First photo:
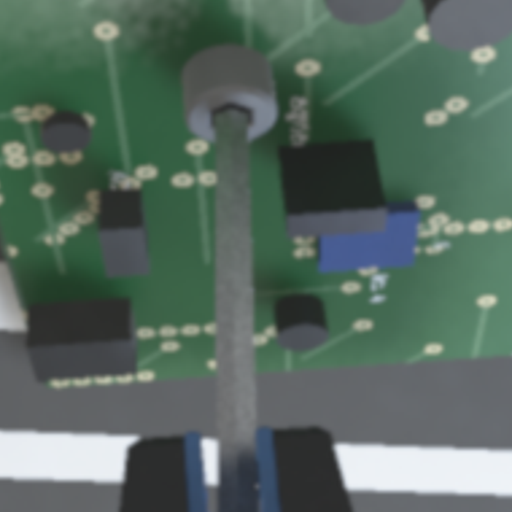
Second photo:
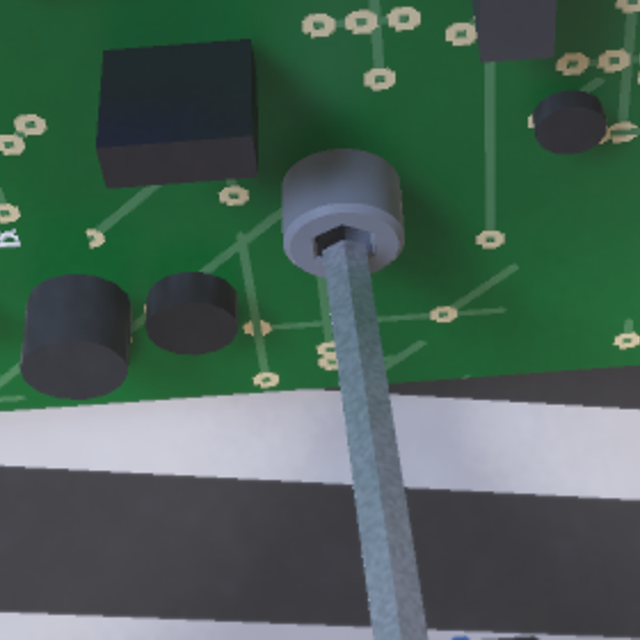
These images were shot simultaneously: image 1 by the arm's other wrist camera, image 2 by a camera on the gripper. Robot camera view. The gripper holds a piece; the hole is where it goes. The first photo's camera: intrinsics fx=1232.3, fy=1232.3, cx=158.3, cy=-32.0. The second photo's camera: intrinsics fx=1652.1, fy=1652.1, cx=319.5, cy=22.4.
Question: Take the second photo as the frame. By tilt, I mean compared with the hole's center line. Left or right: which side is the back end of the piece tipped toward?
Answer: Right
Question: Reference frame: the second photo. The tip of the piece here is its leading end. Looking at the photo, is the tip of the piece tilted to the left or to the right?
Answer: To the left.
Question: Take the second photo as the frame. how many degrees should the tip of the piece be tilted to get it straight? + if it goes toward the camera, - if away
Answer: +4°
